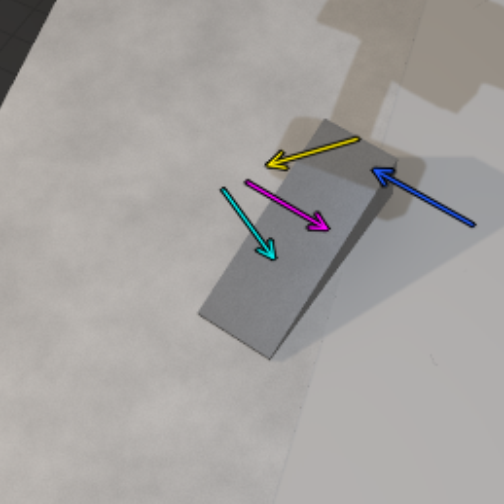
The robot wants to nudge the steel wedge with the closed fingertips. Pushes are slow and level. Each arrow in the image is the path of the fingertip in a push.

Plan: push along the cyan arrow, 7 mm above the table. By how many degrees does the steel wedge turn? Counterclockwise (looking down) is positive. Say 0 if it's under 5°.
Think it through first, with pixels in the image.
The push goes from (223, 189) to (273, 257).
In the image, it goes mostly down.
The center of mass is at (315, 219). Projected to the push's height, it's at (315, 224).
The push's line passes left of the center of mass.
Pushing down, left of the center of mass, turns it counterclockwise.
Answer: 23
